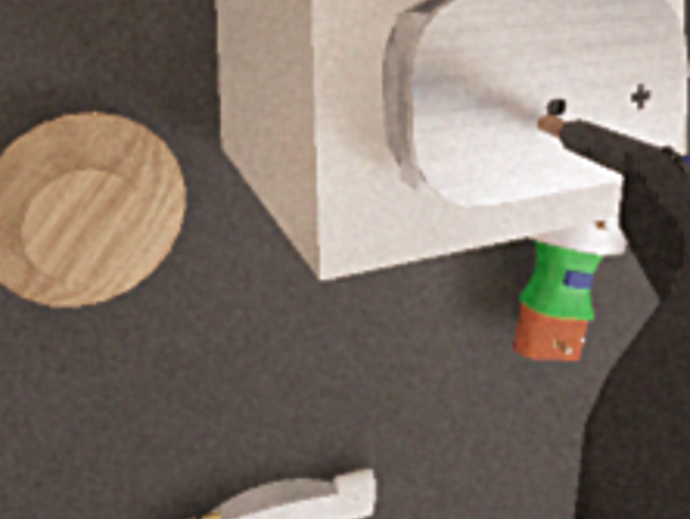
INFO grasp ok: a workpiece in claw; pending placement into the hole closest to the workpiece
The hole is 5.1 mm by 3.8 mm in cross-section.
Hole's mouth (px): (556, 107)
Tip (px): (547, 123)
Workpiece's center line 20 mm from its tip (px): (606, 148)
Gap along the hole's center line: 1 mm
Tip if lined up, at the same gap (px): (560, 108)
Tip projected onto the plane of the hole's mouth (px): (543, 122)
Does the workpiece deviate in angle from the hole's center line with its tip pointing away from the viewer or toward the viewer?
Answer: Away
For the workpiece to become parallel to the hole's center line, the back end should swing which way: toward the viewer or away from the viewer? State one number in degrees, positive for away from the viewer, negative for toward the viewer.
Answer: 9.1
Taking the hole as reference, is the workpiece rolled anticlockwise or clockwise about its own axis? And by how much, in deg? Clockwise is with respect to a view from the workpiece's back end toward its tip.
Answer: Unclear from this view: somewhere between 4.0° clockwise and 34.0° anticlockwise. A closer look or another angle would help.
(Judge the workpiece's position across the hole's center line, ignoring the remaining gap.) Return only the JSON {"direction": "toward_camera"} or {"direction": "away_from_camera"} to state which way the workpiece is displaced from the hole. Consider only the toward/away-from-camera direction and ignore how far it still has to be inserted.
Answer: {"direction": "toward_camera"}
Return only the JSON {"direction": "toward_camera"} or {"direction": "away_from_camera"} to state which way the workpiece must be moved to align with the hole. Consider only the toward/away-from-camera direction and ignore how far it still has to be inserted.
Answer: {"direction": "away_from_camera"}
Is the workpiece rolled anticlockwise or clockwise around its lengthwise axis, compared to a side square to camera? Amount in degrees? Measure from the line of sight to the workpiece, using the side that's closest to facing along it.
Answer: Hard to tell from this view: somewhere between 3.0° anticlockwise and 41.0° anticlockwise. A closer look or another angle would help.
